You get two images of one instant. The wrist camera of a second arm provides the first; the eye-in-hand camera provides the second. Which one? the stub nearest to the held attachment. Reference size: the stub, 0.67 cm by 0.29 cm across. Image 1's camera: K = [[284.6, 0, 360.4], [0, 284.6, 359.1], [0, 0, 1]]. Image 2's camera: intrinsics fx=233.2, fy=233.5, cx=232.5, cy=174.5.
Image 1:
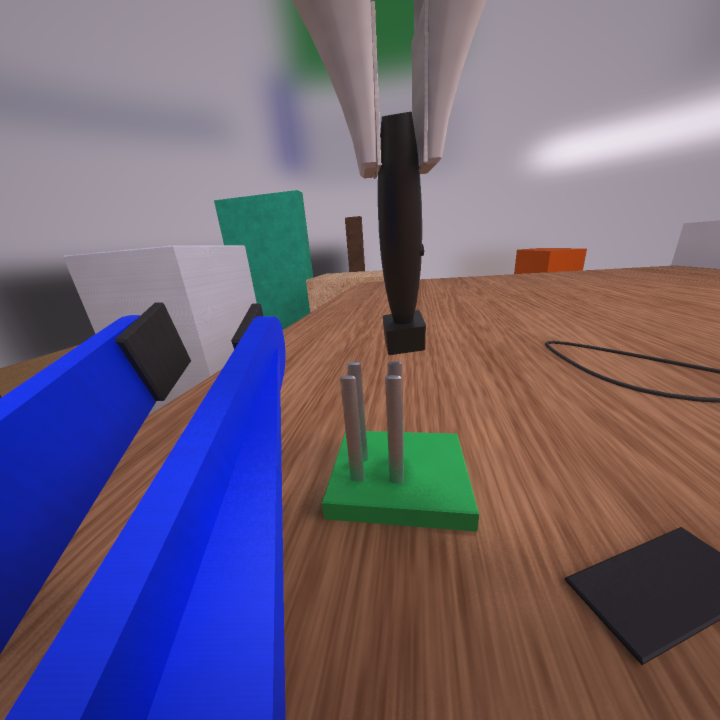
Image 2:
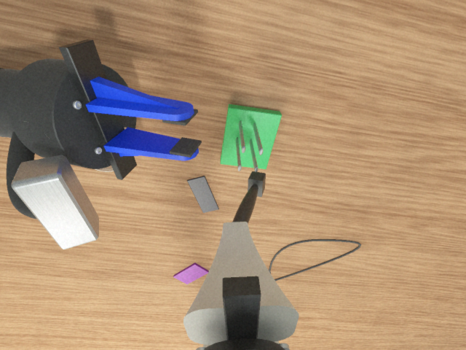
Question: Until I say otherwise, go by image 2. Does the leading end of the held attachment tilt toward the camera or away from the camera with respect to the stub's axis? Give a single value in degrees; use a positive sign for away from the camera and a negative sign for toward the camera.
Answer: 8
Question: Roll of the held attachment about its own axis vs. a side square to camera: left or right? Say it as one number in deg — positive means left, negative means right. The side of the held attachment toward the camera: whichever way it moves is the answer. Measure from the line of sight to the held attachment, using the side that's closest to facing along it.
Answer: 17
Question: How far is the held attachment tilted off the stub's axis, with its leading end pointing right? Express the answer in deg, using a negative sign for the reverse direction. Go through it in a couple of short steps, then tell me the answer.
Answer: Leading end at (258, 179)
50 mm back along its center line: (242, 217)
If it were straight, that would be at (267, 223)
The difference has a component of 23.2 px left
At about 1.45 px/mm, that's 23.2 / 1.45 = 16.0 mm
Its rear end leans asin(16.0 / 50) = 19° that way, so its leading end points right
Final answer: 19
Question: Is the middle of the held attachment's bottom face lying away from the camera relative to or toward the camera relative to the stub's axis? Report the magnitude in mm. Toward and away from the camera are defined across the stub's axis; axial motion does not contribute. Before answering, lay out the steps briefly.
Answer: Image 2: leading end at (258, 179), stub at (256, 170)
Image 1: leading end at (404, 344), stub at (394, 361)
Let g be the gap along the axis, d the offset away from image 2's camera, and s the offset to the right in image 2
s ≈ 0.1 mm
In image 2 it looks 8.2 mm out along the axis: 0.58 g + 0.81 d = 8.2
In image 1 it looks 7.6 mm out along the axis: 0.93 g + 0.12 d + 0.35 s = 7.6
Solving: g = 7.5 mm, d = 4.7 mm
Final answer: away, 4.7 mm
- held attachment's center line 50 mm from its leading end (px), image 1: (400, 225)
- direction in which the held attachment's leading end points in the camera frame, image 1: [0.13, 0.75, 0.65]
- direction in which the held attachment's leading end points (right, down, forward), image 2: [0.31, -0.50, 0.81]
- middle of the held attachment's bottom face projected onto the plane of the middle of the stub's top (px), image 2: (257, 174)
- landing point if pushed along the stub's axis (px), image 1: (404, 360)
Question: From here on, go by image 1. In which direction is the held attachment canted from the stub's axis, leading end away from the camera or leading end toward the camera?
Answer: away
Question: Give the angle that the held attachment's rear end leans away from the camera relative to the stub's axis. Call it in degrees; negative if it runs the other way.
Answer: -20
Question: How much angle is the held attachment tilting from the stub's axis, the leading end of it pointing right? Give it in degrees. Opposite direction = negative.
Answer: 1
